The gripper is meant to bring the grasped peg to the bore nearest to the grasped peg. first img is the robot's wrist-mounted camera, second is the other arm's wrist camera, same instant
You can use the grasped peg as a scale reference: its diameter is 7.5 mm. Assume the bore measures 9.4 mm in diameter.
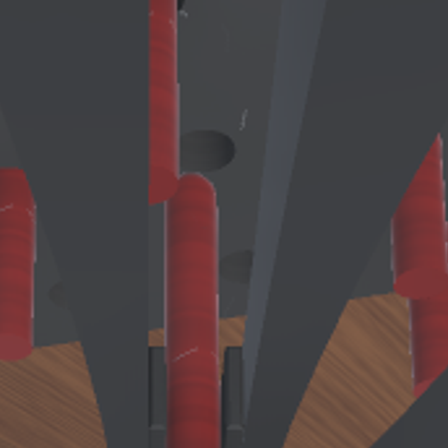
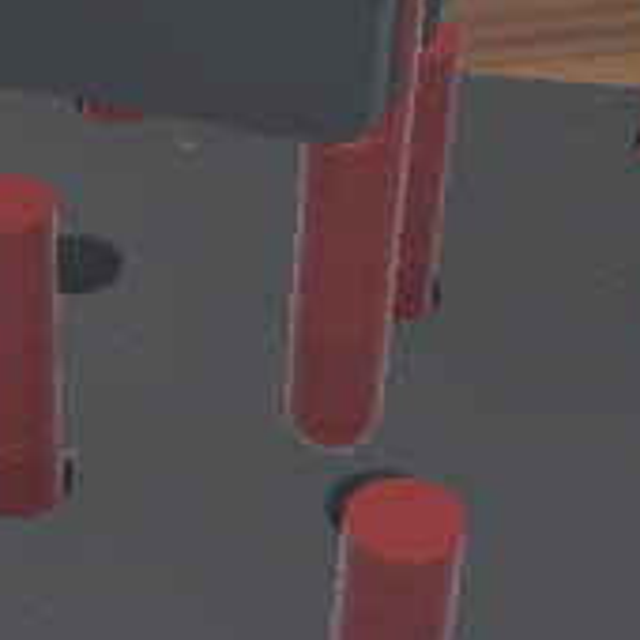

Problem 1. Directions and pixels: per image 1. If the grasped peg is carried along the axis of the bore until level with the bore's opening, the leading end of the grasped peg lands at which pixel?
(189, 131)

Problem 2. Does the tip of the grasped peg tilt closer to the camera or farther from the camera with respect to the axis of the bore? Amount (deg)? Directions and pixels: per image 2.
0°

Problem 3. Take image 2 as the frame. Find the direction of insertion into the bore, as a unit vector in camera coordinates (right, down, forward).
[-0.07, 0.80, 0.59]

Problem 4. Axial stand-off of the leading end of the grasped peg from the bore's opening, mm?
7.8 mm

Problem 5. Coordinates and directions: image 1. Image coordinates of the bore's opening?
(203, 151)

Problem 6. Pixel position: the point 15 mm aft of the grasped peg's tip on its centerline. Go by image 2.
(343, 285)

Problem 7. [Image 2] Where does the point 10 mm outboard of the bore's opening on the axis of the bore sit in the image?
(393, 415)

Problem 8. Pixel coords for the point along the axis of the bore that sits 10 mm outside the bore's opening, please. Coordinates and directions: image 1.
(204, 211)

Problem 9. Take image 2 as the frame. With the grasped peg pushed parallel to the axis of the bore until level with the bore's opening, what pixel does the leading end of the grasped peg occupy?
(324, 511)

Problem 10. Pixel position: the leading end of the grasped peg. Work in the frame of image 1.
(190, 178)

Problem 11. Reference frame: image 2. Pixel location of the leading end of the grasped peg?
(330, 438)

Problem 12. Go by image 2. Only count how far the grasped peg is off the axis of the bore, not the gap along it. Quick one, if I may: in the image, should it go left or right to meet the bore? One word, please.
right

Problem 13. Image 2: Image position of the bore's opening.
(382, 508)
